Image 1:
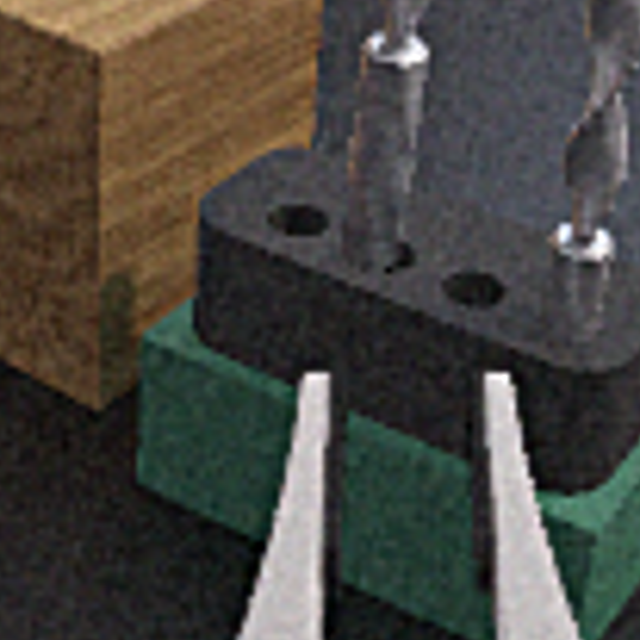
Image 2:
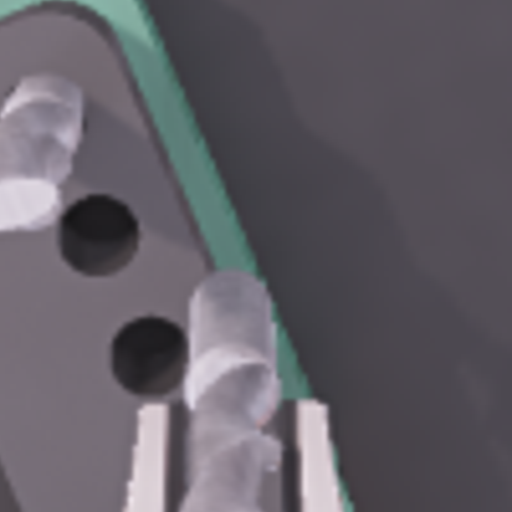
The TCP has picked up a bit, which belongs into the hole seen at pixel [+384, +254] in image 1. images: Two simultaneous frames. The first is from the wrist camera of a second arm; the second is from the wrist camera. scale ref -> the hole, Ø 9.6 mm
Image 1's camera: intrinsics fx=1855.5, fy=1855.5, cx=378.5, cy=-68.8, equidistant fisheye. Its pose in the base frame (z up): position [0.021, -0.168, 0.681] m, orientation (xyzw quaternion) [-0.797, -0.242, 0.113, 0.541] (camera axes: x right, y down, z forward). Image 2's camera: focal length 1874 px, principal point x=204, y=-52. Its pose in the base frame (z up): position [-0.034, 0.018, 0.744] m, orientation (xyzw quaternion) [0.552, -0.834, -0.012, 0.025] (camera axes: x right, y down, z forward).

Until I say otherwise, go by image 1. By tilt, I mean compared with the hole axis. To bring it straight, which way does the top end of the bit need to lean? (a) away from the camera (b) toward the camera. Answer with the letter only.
b
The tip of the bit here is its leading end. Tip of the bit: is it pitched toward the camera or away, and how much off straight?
Toward, 2°
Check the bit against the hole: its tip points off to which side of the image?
Left
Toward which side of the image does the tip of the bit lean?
Left
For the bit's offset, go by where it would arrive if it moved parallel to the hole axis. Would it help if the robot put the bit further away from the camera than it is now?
Yes
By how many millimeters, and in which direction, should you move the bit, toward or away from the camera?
12 mm away from the camera
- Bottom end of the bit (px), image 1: x=368, y=257
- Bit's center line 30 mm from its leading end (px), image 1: x=393, y=70
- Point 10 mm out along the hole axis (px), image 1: x=390, y=197
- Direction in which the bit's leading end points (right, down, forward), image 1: [-0.11, 0.92, 0.36]
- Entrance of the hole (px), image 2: x=150, y=356
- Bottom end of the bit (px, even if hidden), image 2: x=231, y=305
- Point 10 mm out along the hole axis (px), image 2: x=150, y=381
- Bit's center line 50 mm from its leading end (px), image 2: x=233, y=446
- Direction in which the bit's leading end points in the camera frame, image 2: [0.01, -0.05, 1.00]
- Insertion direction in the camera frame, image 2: [-0.03, -0.05, 1.00]
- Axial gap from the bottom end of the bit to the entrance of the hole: 7 mm
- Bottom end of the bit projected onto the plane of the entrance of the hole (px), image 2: x=229, y=292
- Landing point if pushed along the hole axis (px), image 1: x=364, y=295
